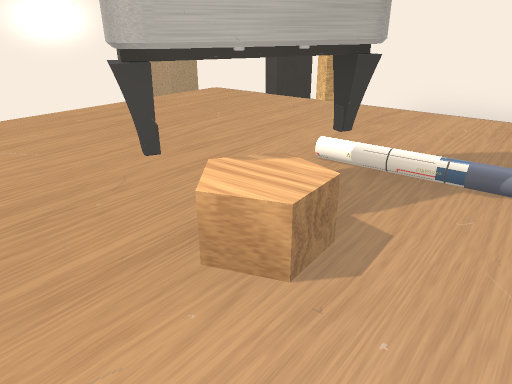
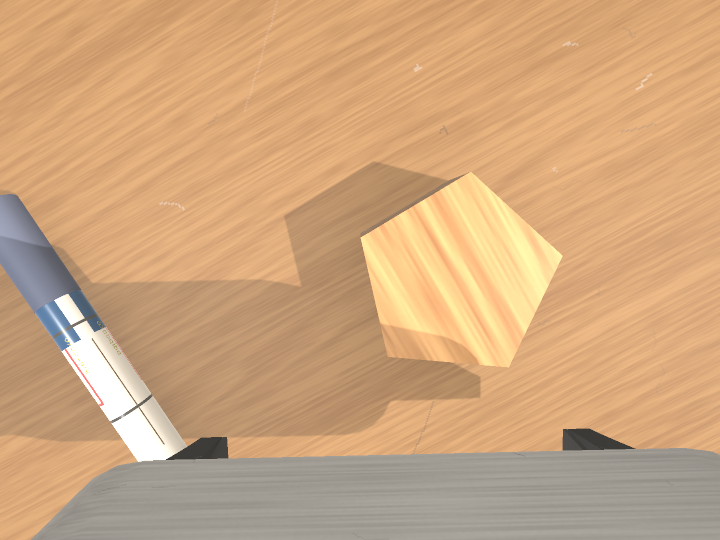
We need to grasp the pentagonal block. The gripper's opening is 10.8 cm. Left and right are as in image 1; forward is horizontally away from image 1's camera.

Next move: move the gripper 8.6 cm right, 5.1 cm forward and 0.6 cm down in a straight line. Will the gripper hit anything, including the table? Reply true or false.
false
